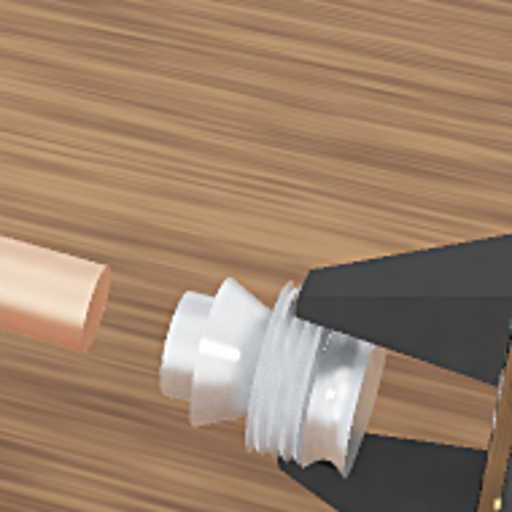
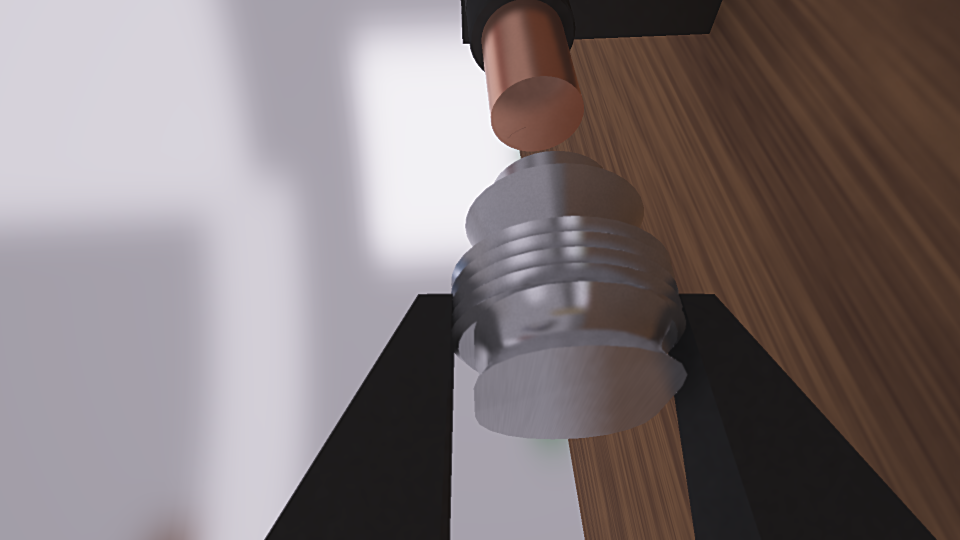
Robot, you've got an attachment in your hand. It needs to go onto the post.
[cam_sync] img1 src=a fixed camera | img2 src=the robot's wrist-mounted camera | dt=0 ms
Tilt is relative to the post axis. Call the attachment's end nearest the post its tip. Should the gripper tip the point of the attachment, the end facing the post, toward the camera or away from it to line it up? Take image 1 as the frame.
Toward the camera

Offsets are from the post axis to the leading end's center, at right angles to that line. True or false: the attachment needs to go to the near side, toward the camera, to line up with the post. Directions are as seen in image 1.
False

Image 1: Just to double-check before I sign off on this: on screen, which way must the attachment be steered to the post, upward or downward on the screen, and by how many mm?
Upward, 3 mm

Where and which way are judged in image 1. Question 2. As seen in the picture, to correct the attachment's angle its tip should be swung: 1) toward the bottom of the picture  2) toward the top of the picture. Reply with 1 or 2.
2
